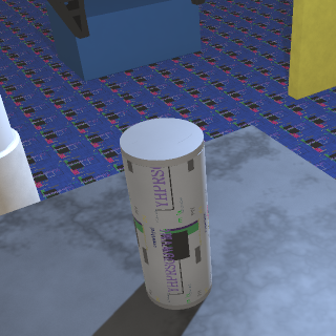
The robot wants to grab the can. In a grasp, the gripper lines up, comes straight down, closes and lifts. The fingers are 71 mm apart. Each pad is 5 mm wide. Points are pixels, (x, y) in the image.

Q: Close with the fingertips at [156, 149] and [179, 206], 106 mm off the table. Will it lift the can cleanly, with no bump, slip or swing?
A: Yes.
